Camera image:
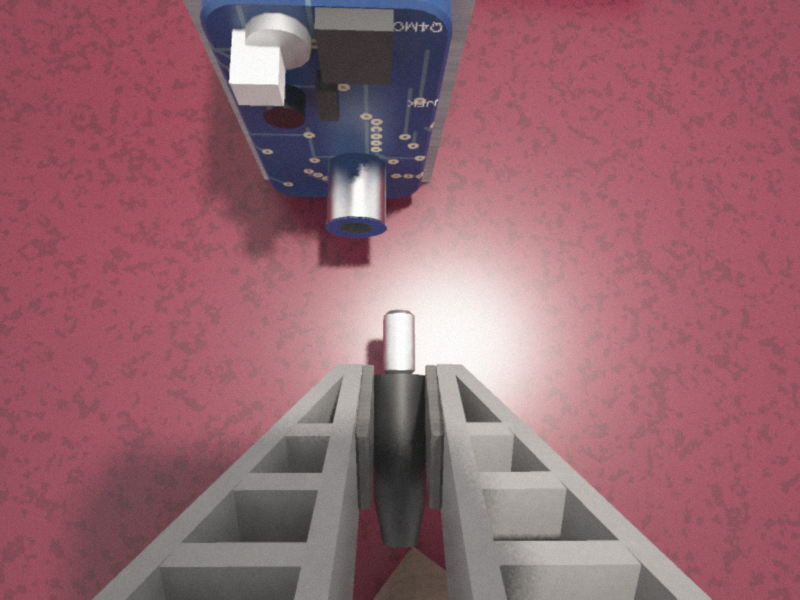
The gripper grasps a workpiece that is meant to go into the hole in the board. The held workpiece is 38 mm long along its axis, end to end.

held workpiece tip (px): (399, 311)
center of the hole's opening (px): (356, 228)
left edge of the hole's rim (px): (339, 227)
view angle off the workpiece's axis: 80°
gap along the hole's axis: 15.4 mm
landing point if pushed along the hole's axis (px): (398, 226)

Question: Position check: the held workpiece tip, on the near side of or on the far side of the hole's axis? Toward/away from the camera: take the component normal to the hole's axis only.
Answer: near side

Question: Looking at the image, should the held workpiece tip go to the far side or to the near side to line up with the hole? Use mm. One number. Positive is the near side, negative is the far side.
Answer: -0.9
